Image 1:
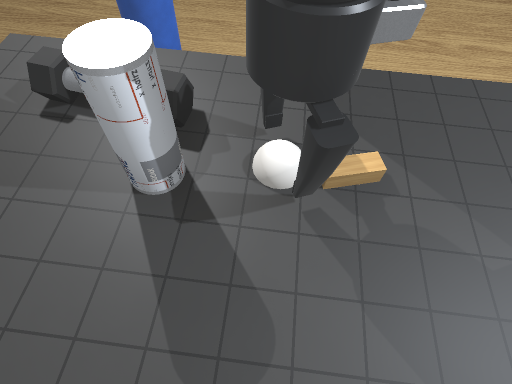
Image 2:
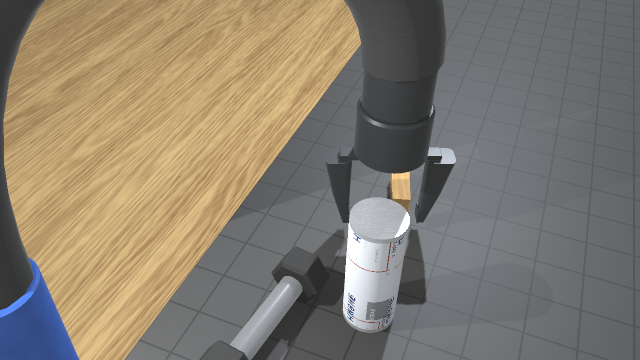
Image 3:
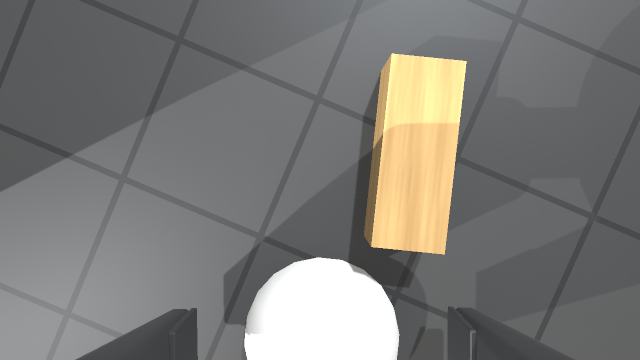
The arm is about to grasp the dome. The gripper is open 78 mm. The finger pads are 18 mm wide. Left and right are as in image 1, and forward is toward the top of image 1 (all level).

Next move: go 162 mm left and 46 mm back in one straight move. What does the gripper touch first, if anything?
The can
